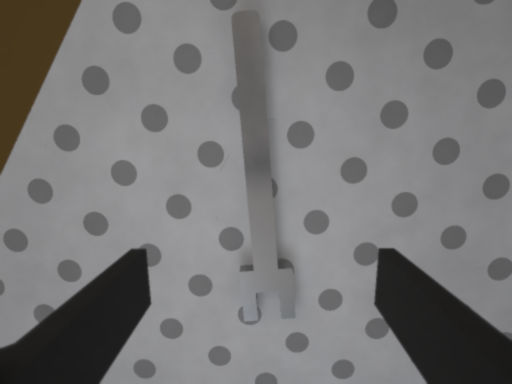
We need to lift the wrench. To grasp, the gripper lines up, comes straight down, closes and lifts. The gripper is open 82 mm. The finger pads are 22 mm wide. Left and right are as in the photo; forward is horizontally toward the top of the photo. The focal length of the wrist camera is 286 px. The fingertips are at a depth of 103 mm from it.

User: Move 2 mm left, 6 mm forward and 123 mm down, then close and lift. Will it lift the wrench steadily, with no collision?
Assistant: Yes.

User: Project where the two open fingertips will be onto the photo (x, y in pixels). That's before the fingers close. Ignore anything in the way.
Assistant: (205, 192) and (311, 192)

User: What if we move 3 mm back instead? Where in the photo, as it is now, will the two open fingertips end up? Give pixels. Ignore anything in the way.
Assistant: (149, 283) and (375, 283)

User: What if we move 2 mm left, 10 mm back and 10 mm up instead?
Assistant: (134, 318) and (379, 319)

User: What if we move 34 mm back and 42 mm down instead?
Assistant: (184, 296) and (339, 296)

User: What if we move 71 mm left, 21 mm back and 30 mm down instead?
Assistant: (31, 285) and (199, 285)
